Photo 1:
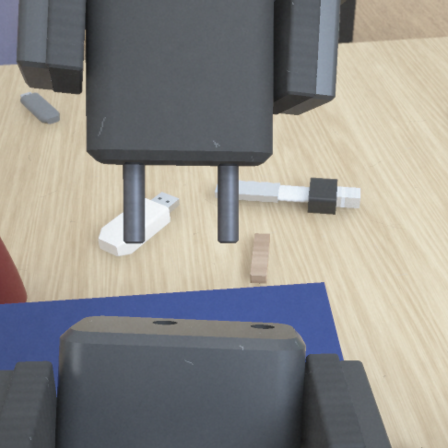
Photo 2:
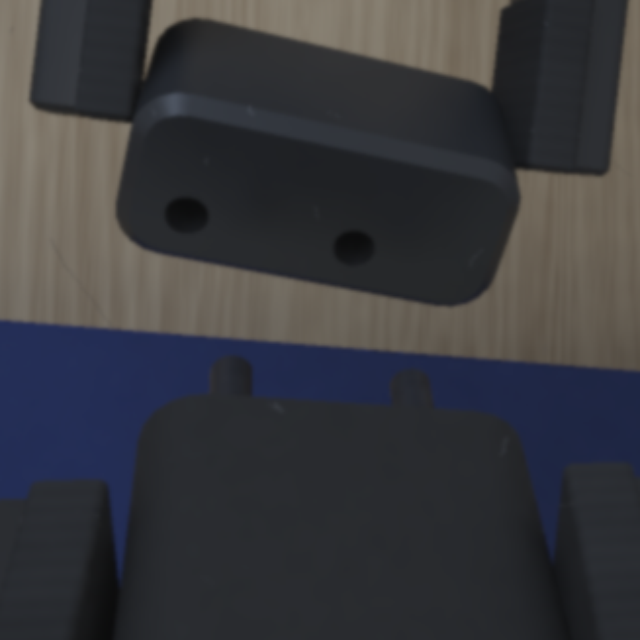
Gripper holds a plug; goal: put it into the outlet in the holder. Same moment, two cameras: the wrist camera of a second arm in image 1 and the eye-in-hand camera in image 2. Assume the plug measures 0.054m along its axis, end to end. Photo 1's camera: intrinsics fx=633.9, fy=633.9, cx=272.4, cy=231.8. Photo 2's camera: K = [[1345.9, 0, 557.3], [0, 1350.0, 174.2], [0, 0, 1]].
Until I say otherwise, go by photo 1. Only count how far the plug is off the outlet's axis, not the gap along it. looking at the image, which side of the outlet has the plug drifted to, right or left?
left

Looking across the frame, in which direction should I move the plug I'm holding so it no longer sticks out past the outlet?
To the right.

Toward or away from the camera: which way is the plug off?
Away from the camera

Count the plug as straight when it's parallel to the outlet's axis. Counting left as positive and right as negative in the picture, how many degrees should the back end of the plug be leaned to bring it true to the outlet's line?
-3°

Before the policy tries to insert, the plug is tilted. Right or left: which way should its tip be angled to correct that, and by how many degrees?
Left, 3 degrees
